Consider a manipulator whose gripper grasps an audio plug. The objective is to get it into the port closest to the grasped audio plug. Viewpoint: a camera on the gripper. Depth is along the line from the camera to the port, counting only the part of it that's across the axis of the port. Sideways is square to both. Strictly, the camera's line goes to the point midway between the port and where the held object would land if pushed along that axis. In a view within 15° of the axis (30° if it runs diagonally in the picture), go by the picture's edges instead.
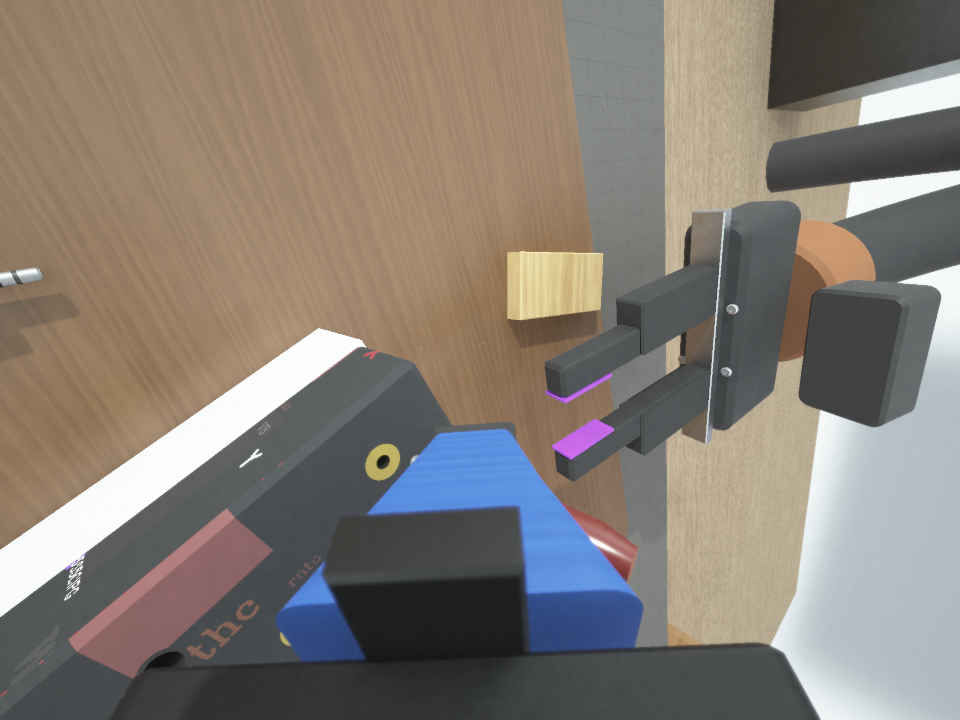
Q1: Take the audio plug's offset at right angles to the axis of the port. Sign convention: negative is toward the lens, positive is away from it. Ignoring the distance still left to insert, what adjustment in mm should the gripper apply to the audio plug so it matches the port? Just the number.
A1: -2
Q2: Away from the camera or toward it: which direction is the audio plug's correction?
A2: Toward the camera.
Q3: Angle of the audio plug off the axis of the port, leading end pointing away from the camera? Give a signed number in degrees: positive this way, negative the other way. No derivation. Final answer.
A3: -17
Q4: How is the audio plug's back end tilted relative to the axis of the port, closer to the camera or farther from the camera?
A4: Farther
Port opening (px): [383, 462]
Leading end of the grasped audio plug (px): [413, 461]
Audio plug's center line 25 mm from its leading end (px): [499, 501]
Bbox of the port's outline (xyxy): [376, 454, 389, 469]
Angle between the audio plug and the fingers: 56°
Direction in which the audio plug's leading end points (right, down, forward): [-0.83, -0.23, 0.51]
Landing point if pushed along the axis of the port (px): [398, 451]
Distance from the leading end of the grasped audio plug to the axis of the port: 5 mm
